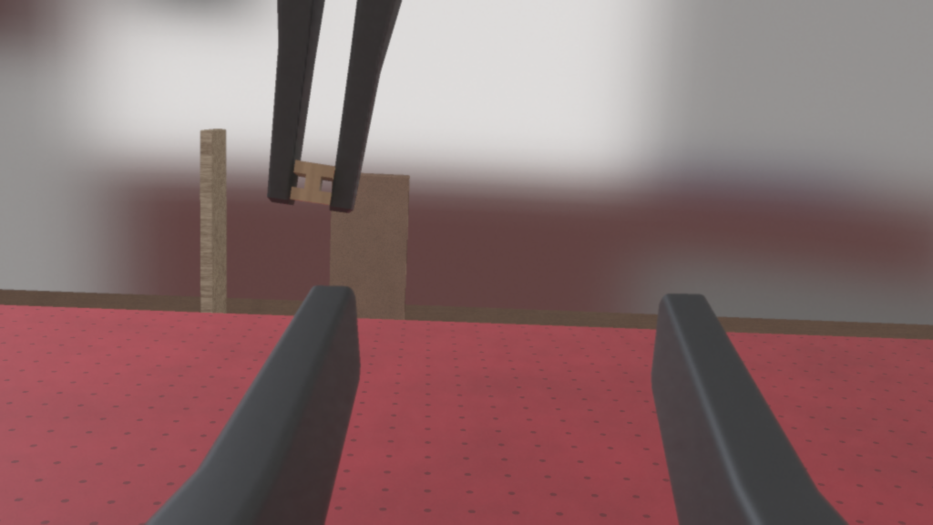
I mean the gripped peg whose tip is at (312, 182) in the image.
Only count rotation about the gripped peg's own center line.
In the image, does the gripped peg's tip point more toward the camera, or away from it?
Toward
